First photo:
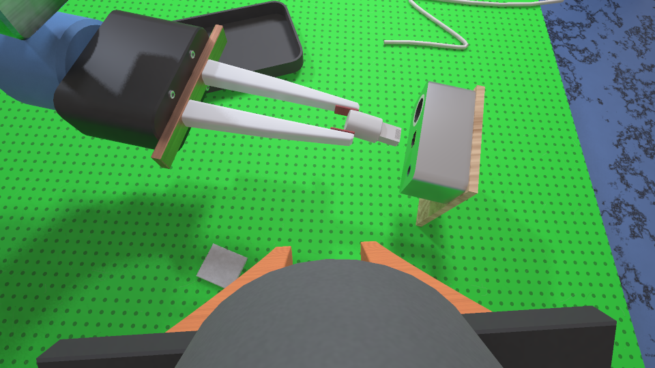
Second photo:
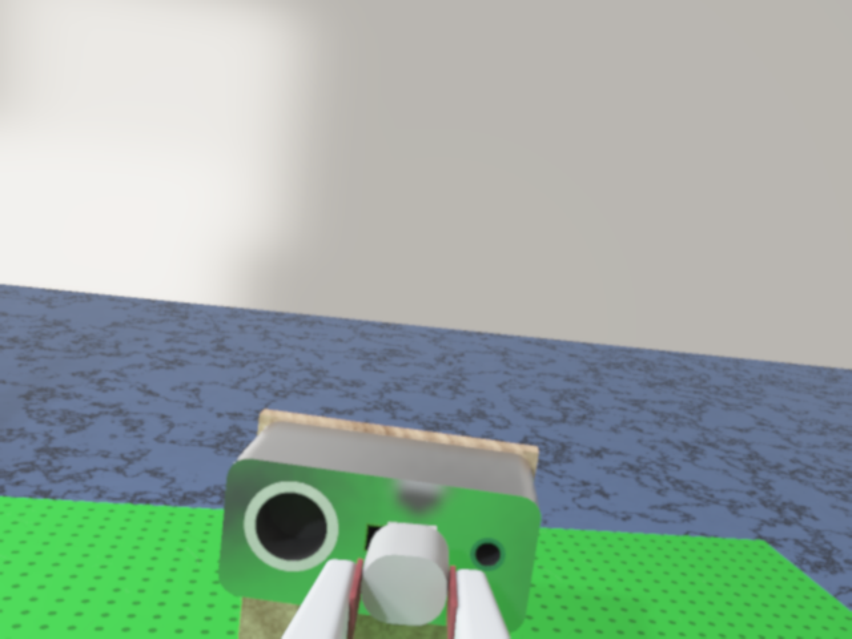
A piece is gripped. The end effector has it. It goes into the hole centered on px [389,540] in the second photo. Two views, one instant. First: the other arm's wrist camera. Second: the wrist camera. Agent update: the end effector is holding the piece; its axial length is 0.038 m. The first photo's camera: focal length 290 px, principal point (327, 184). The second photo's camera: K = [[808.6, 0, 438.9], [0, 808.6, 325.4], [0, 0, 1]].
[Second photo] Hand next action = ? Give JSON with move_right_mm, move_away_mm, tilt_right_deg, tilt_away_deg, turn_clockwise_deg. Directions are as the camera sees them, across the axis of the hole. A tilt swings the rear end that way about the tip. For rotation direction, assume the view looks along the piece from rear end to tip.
{"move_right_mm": -5.3, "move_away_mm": 7.6, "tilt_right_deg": 0, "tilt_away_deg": 10, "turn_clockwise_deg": 3}
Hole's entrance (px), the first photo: (413, 139)
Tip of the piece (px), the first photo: (398, 137)
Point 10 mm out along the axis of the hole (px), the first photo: (400, 136)
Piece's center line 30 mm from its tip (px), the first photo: (358, 124)
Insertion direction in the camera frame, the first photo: [0.97, 0.23, -0.05]
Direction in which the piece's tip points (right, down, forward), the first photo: [0.96, 0.27, 0.11]
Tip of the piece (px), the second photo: (411, 537)
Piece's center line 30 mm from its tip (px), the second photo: (405, 576)
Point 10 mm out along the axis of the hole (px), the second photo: (385, 557)
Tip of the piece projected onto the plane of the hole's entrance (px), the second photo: (415, 517)
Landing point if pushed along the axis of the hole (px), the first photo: (416, 141)

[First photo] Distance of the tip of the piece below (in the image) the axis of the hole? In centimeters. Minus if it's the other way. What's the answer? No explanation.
0.12

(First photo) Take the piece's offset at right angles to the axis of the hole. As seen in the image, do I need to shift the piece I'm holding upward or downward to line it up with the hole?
upward
